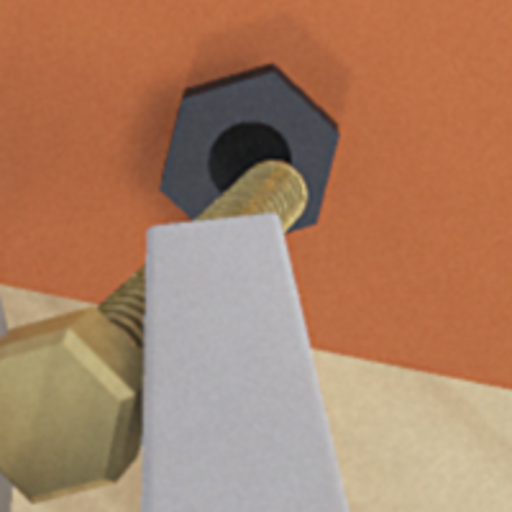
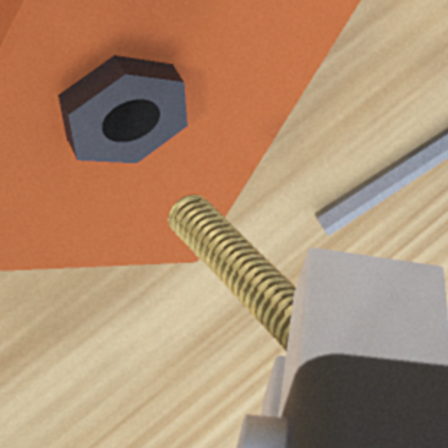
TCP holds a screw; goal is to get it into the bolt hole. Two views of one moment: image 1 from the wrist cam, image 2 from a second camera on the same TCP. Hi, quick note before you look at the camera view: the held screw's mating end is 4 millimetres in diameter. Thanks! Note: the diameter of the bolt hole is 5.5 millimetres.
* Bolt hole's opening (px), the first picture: (250, 162)
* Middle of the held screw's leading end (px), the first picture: (275, 192)
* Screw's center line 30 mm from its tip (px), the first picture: (74, 392)
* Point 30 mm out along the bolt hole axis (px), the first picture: (245, 329)
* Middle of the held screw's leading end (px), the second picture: (187, 212)
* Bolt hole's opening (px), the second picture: (131, 120)
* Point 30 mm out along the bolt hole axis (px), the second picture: (263, 354)
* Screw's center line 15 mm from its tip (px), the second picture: (268, 294)
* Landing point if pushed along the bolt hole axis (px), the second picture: (141, 131)
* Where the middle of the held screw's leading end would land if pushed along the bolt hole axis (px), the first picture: (273, 142)
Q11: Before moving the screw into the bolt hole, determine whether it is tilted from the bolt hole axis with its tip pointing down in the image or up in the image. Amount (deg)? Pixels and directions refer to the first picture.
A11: Down, 1 degree
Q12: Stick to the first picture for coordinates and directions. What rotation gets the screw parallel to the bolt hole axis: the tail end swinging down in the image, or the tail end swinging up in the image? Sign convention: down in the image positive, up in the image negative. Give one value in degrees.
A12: 1
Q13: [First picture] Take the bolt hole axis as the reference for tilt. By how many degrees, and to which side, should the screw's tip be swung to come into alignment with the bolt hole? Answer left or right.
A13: 16 degrees, left
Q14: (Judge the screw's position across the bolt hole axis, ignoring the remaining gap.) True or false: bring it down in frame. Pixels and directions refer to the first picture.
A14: True
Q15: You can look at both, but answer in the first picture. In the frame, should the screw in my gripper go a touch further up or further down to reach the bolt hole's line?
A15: down
